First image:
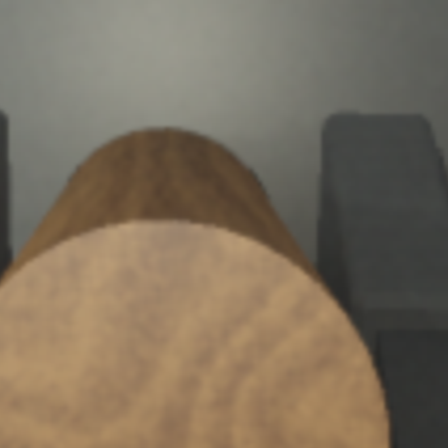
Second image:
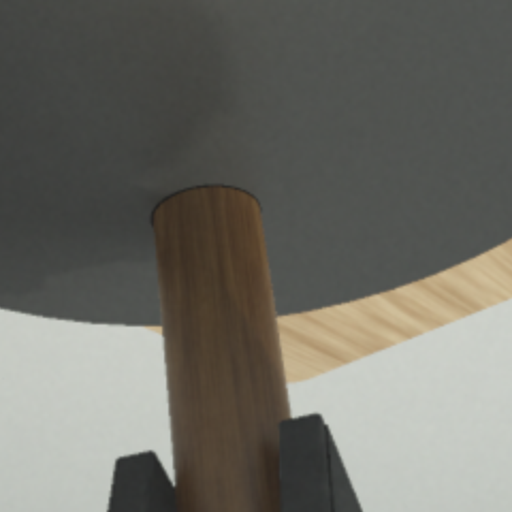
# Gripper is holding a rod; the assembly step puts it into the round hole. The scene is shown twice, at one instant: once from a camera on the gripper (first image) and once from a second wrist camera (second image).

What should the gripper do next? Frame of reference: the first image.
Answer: It's lined up and straight, so push it straight in.
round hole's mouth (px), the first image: (164,237)
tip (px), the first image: (162,235)
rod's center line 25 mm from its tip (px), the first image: (162,277)
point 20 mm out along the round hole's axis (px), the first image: (163,270)
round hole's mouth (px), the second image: (205,215)
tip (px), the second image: (206,217)
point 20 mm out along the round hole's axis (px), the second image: (220,339)
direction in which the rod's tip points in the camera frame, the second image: [-0.13, -0.83, 0.54]
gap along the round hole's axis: 0.2 mm
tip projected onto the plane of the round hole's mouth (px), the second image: (206,216)
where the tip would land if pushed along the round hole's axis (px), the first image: (162,235)
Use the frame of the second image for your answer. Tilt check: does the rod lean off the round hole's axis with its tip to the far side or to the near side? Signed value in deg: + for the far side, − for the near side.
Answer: 0
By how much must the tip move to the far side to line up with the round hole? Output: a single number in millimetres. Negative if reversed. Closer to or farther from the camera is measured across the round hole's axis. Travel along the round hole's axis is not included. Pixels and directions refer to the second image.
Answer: -0.1
